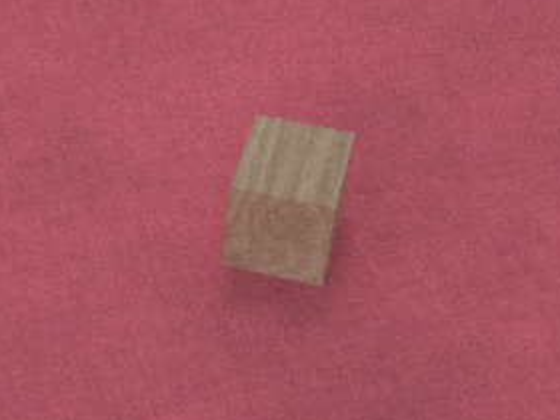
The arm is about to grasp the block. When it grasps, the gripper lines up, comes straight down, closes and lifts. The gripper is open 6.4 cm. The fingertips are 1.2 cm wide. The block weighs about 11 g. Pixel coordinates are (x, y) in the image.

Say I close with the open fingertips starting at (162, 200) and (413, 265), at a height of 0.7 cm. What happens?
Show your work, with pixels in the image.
Way in: clear.
The fingers overlap it by 1.9 cm from their tips.
Width at the pads: 2.5 cm
Once gripped, the pads press on it head-on.
Weight: about 11 g
Center of mass: (288, 199), 0.5 cm horizontally from the middle of where it's gripped
The pads can hold that.
Answer: It's held firmly, and lifts cleanly.
